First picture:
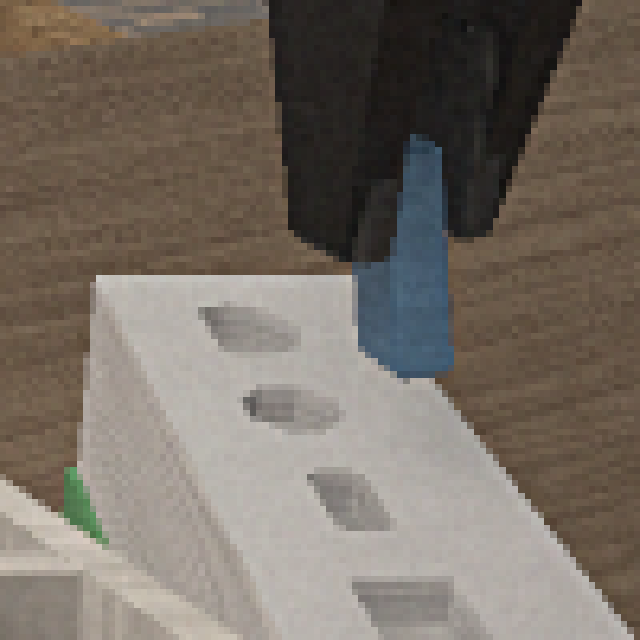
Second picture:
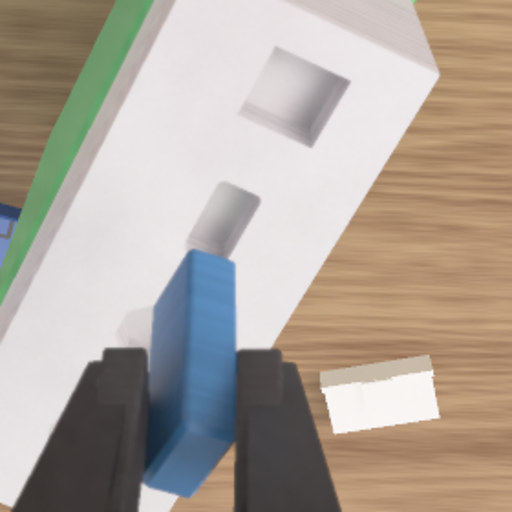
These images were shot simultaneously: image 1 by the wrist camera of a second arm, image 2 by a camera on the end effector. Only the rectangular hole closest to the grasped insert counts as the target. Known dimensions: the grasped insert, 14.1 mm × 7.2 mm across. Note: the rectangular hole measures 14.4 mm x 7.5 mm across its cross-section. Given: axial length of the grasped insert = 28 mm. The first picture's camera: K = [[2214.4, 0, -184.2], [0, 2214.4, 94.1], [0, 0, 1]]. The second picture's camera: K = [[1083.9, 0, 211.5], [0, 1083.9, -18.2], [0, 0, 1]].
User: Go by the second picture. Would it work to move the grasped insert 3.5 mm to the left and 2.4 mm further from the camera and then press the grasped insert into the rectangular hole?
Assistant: No. That move goes the wrong way. Tilt the grasped insert's rear end 2.0° to the left and 13.3° nearer to the camera, pivoting on its tip. Shift the grasped insert 3.5 mm to the right and 2.4 mm further from the camera. Then push it straight in.
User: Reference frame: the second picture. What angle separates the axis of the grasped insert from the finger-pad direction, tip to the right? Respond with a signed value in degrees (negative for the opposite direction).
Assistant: -1.0
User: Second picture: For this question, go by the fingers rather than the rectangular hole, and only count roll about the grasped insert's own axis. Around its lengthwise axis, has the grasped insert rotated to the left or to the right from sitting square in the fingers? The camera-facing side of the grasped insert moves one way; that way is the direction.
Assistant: right
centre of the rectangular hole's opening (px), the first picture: x=350, y=500
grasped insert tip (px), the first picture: x=405, y=364
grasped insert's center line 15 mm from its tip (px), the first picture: x=397, y=243
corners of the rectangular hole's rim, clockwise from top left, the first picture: x=303, y=472, x=361, y=471, x=399, y=529, x=339, y=530
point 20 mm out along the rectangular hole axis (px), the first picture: x=370, y=354
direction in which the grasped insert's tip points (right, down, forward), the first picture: [0.10, 0.98, 0.14]
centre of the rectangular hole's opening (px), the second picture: x=221, y=224
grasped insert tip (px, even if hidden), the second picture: x=194, y=282
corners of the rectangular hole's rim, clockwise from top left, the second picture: x=220, y=178, x=263, y=198, x=223, y=267, x=180, y=249
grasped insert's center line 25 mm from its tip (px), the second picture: x=188, y=443
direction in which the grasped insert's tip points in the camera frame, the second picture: [0.01, -0.55, 0.84]
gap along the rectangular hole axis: 19.1 mm
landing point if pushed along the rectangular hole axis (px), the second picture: x=200, y=209
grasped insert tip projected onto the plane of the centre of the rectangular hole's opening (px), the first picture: x=385, y=503
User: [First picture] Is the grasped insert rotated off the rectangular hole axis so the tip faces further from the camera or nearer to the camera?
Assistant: nearer
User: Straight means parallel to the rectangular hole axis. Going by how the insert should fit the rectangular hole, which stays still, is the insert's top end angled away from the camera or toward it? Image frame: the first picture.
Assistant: The top end is angled 8.1 degrees away from the camera.
